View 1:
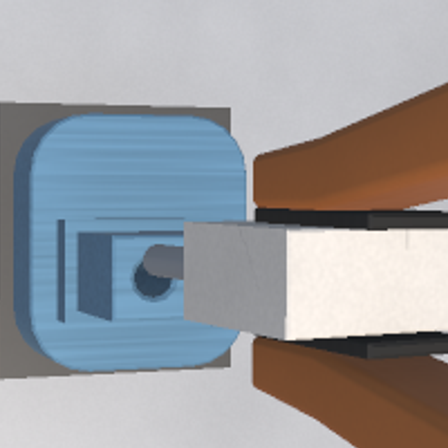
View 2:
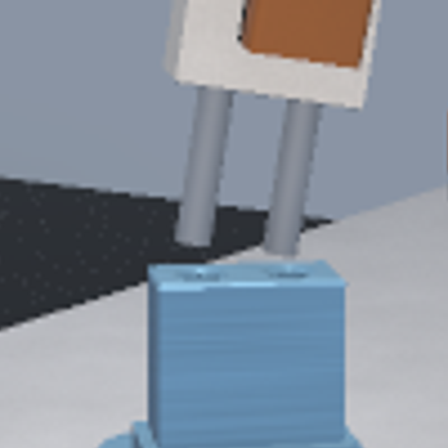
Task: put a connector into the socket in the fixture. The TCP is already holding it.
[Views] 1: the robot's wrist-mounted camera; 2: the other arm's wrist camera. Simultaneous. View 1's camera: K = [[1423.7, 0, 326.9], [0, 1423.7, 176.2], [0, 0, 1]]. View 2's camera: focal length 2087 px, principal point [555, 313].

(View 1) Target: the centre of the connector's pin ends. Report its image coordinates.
[193, 259]
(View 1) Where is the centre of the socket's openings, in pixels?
[192, 276]
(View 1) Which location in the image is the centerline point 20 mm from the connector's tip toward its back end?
[258, 266]
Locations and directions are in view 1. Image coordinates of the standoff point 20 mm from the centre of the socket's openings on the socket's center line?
[236, 284]
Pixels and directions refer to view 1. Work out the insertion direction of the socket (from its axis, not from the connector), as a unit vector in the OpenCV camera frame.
[-0.39, 0.01, 0.92]
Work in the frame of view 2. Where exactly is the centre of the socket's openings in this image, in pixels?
[245, 272]
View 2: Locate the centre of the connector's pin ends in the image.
[236, 247]
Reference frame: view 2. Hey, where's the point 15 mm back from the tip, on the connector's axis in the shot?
[253, 139]
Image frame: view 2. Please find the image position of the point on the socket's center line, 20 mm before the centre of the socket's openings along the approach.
[246, 126]
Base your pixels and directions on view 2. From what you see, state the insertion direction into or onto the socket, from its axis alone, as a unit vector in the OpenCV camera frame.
[-0.04, 0.97, 0.24]
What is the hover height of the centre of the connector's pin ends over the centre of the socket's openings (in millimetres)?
3
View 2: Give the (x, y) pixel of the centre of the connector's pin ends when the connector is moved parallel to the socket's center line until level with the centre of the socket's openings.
[236, 268]
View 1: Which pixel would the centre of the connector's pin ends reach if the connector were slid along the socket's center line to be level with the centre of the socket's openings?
[187, 258]
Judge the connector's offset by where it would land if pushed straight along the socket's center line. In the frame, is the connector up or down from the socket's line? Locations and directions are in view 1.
It's up from the line in the frame.
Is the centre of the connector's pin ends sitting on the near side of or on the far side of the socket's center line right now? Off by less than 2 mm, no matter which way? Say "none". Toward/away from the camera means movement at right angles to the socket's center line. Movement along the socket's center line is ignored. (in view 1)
none
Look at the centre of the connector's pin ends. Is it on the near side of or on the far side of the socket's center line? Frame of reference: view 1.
Near side
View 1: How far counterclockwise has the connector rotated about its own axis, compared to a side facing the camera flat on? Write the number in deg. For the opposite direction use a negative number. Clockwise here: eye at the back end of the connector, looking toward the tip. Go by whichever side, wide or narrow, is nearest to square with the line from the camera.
8
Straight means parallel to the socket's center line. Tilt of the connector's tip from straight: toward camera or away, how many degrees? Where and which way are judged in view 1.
Toward, 9°
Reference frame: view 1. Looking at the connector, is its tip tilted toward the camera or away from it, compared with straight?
toward
